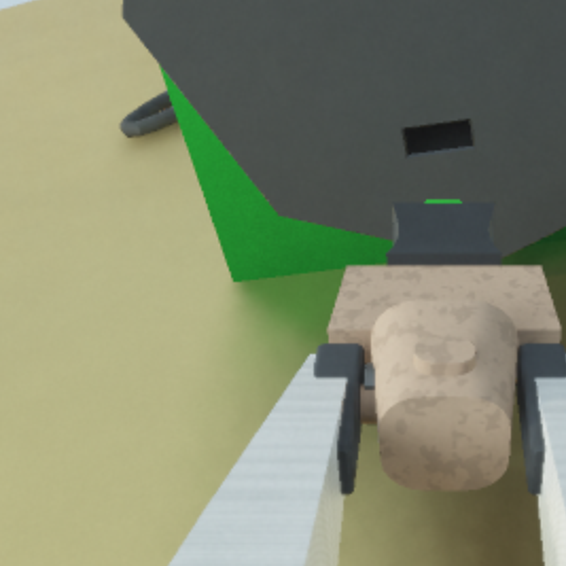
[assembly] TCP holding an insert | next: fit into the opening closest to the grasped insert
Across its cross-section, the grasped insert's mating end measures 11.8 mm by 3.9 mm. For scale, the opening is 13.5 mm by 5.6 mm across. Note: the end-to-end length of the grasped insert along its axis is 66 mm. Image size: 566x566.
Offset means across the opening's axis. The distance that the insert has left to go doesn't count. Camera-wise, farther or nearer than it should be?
Farther
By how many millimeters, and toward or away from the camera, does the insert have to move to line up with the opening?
5.8 mm toward the camera.
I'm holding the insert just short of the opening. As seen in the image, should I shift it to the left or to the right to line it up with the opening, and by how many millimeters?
To the left, 0.9 mm
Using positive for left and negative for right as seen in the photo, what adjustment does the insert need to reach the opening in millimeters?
+0.9 mm
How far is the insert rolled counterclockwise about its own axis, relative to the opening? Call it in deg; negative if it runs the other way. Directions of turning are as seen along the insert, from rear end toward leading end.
-8
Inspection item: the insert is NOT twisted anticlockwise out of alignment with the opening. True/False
True
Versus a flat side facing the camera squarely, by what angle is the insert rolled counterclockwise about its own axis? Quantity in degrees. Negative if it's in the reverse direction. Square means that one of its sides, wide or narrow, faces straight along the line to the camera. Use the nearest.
0
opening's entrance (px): [438, 138]
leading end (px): [443, 205]
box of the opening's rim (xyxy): [404, 121, 472, 155]
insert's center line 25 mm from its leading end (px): [443, 273]
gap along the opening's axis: 18.6 mm
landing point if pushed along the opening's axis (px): [443, 165]
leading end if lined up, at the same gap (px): [438, 176]
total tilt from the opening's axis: 0°
